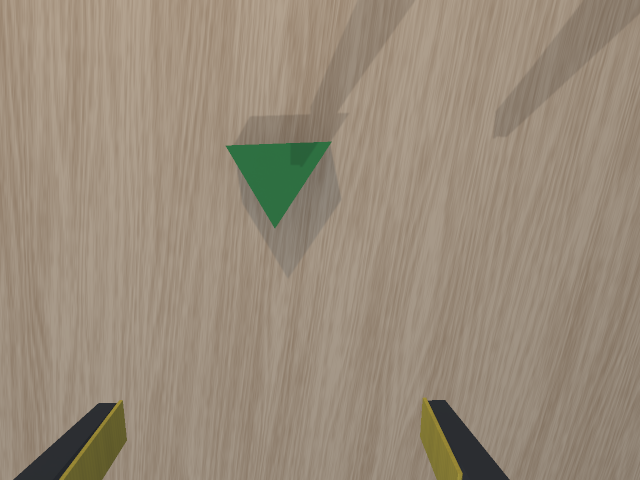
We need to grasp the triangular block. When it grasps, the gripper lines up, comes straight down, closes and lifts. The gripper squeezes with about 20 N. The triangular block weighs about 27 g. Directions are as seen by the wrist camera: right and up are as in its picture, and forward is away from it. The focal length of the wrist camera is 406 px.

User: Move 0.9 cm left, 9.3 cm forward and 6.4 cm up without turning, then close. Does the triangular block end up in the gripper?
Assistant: No
